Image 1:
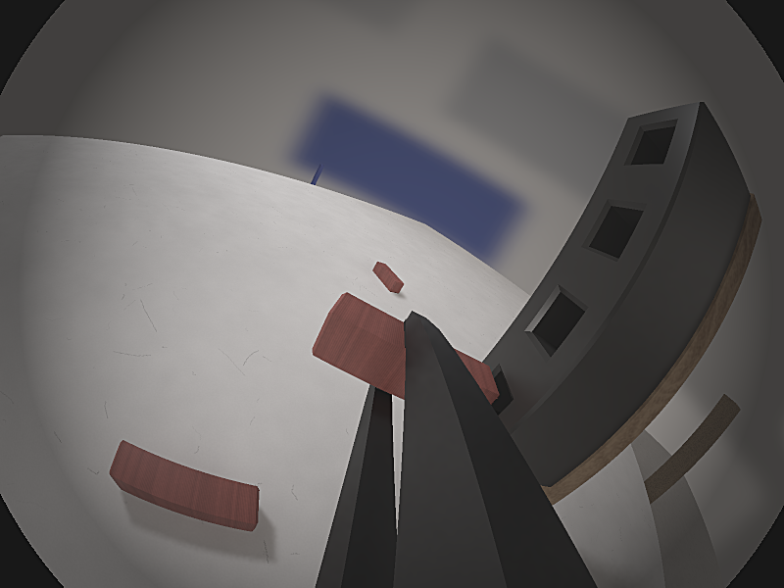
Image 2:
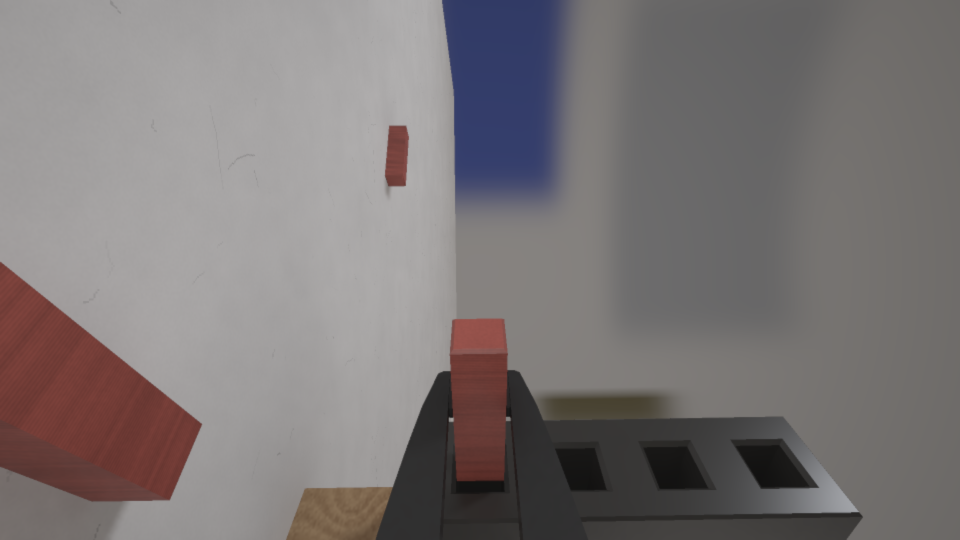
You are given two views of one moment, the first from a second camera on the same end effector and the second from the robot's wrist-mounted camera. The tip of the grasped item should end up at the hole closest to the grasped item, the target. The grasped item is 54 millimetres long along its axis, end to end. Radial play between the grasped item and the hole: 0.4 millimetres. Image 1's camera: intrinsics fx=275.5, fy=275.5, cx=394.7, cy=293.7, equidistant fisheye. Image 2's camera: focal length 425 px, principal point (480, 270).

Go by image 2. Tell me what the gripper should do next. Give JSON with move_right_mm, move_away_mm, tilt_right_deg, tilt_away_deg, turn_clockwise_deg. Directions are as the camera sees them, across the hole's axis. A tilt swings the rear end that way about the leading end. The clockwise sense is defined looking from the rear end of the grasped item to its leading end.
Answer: {"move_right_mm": -0.1, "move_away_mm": -0.2, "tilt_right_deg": 0, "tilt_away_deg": 0, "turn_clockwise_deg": 0}

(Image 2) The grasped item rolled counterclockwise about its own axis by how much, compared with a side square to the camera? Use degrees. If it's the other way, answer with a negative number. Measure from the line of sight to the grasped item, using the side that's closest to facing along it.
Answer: 0
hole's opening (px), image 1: (487, 399)
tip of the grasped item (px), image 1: (482, 396)
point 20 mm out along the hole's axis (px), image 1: (436, 376)
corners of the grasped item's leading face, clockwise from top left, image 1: (490, 370), (499, 396), (472, 423), (467, 396)
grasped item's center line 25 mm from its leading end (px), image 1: (415, 366)
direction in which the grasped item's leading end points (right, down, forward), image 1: [0.88, 0.47, 0.10]
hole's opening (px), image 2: (479, 467)
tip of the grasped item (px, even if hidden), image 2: (480, 461)
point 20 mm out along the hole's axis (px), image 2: (479, 426)
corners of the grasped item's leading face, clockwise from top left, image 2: (461, 445), (498, 444), (500, 479), (460, 480)
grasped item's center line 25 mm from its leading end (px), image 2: (479, 408)
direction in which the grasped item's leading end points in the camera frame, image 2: [0.01, 0.87, 0.49]
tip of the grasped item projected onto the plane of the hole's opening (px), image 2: (480, 466)
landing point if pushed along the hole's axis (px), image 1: (487, 399)
